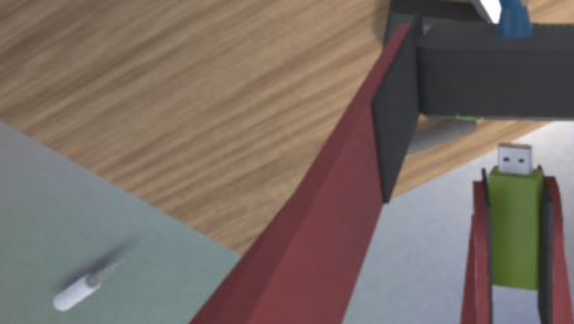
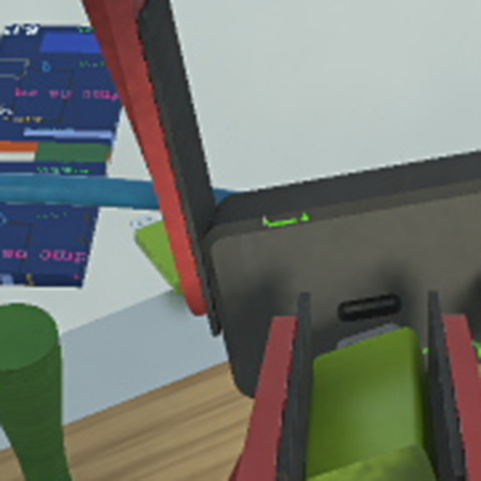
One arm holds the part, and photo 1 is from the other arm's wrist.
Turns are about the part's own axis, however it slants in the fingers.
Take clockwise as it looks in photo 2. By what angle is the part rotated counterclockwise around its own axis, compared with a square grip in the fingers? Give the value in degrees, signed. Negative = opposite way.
20
